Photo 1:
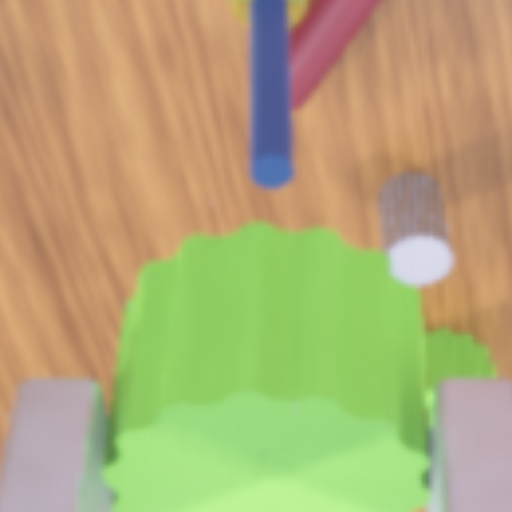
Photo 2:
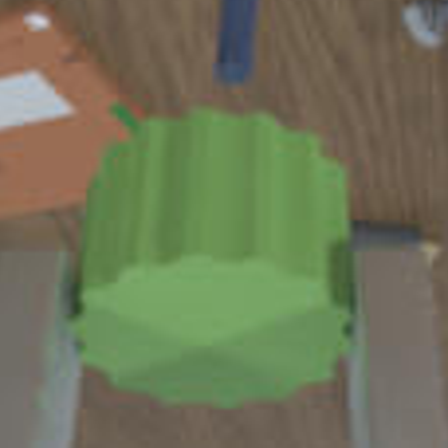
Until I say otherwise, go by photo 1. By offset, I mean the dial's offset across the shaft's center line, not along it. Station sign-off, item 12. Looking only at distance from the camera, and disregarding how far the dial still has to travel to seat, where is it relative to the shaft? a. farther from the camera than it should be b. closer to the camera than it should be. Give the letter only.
a
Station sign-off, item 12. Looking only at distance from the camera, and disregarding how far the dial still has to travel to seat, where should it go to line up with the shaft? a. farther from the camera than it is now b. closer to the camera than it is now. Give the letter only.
b
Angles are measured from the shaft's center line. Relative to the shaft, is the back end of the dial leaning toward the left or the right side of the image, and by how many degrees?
Toward the left side, 3 degrees
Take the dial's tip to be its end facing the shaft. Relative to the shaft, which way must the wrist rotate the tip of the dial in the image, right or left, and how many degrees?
Left, 3 degrees
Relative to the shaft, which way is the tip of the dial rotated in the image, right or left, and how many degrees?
Right, 3 degrees
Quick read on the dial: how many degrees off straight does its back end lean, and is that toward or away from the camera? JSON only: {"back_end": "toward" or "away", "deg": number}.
{"back_end": "away", "deg": 7}
